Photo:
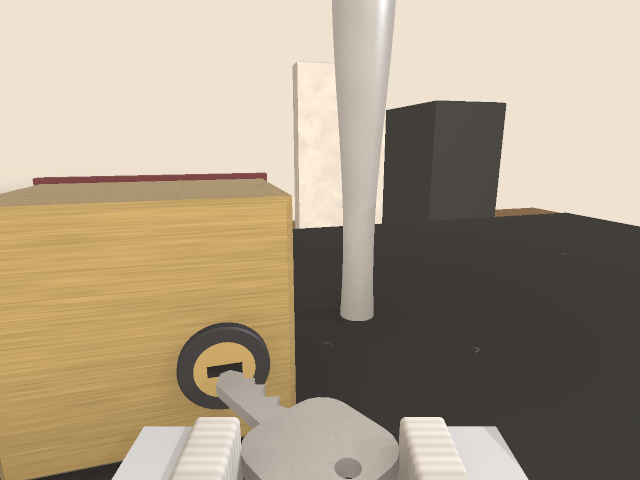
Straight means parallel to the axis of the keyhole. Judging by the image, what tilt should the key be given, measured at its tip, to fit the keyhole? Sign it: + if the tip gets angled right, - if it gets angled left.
26°
